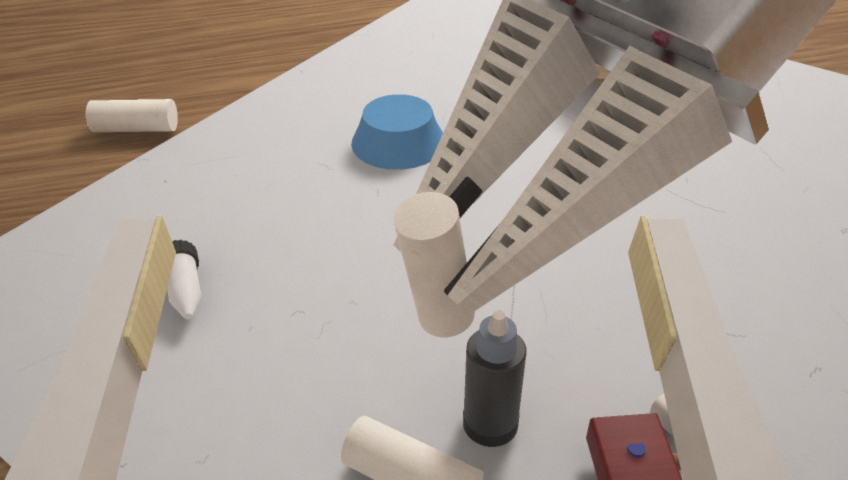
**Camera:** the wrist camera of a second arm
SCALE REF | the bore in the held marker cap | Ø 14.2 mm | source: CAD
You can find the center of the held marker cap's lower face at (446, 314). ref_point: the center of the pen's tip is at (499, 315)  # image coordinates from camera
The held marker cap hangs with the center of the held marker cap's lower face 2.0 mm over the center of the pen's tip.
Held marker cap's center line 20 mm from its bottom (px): (438, 274)
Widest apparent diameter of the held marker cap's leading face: 57 px
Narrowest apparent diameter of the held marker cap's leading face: 45 px
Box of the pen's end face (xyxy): [492, 310, 505, 319]
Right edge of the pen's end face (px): (505, 315)
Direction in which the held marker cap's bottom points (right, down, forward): [0.16, 0.67, 0.73]
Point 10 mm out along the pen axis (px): (500, 293)
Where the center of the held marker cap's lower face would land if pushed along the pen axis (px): (446, 318)
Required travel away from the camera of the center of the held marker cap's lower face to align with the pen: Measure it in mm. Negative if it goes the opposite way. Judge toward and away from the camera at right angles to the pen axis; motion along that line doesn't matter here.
2.9
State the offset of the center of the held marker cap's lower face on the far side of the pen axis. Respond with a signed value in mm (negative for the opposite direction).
-2.9
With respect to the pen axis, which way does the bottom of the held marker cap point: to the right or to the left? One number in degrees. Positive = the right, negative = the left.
7
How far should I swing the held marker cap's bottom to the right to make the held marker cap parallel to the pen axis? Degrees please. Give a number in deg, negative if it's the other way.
-7
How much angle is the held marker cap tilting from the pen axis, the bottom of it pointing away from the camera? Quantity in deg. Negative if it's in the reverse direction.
7
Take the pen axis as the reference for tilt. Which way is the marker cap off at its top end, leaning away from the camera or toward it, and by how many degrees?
Toward the camera, 7°
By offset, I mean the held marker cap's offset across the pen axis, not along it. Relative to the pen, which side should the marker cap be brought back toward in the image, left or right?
Right
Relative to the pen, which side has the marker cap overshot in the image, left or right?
Left
